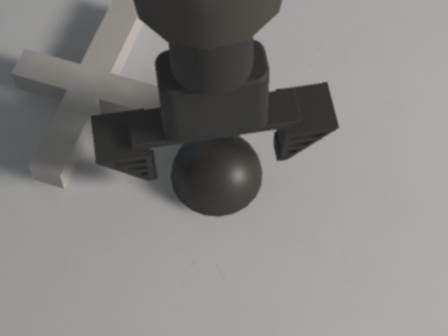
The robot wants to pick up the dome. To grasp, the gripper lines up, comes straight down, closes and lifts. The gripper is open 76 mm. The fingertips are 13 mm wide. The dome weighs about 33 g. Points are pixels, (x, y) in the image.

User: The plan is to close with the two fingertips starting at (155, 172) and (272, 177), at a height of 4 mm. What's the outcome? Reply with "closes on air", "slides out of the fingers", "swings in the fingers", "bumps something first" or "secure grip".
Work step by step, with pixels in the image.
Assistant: Way in: clear.
The fingers overlap it by 25 mm from their tips.
Width at the pads: 58 mm
Once gripped, the pads press on it about 15° from head-on.
Weight: about 33 g
Center of mass: (216, 167), 2 mm horizontally from the middle of where it's gripped
The pads can hold that.
Answer: secure grip
